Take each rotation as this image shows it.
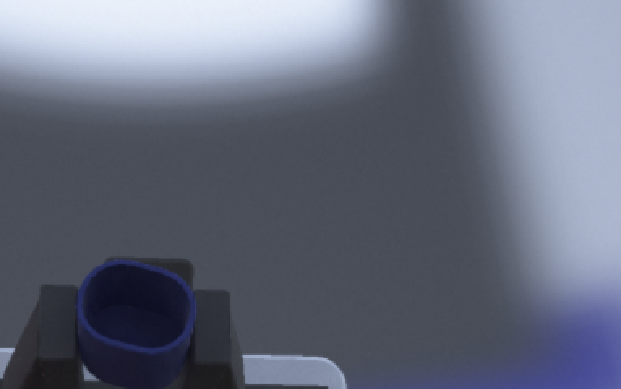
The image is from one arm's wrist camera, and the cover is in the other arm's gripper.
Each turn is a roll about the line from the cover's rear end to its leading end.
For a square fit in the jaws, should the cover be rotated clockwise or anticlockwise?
anticlockwise
